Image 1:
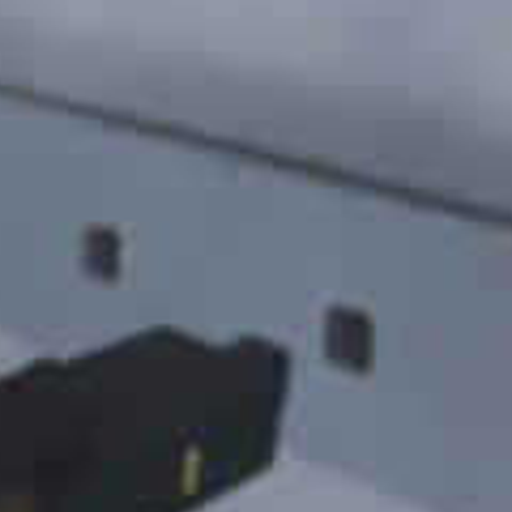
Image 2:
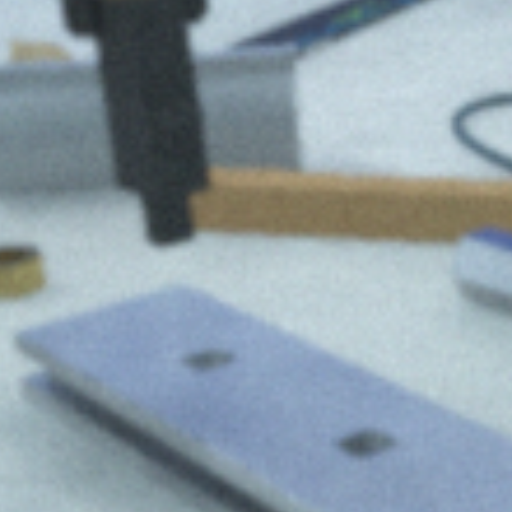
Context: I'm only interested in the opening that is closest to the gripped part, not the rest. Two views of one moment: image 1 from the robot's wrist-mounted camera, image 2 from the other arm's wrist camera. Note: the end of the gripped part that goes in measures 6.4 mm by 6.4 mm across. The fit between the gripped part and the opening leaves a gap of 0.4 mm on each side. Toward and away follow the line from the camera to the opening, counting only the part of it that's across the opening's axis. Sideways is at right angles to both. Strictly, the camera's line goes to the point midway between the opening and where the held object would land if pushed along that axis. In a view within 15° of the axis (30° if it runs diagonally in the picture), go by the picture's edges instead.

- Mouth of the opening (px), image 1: (348, 339)
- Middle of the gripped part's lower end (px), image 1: (266, 370)
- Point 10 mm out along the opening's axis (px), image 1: (293, 361)
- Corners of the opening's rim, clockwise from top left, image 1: (326, 299), (375, 316), (371, 380), (321, 362)
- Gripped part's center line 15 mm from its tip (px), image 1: (173, 413)
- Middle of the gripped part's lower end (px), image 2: (171, 241)
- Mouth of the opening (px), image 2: (208, 359)
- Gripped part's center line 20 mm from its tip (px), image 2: (152, 113)
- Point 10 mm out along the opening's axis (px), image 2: (202, 299)
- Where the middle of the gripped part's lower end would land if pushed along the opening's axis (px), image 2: (183, 357)
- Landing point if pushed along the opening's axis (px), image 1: (374, 327)
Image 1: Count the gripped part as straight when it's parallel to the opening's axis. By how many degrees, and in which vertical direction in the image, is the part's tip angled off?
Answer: 2° up
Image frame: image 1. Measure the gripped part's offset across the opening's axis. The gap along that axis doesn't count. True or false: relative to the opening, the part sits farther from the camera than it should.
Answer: False
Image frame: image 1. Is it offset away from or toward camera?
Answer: Toward
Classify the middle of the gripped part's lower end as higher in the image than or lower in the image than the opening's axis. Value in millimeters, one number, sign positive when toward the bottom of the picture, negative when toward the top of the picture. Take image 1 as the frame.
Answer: 0
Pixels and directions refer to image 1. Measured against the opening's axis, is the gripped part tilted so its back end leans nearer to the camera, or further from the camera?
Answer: Nearer
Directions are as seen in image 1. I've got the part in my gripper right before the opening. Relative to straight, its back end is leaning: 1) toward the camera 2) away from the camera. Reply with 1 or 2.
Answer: 1
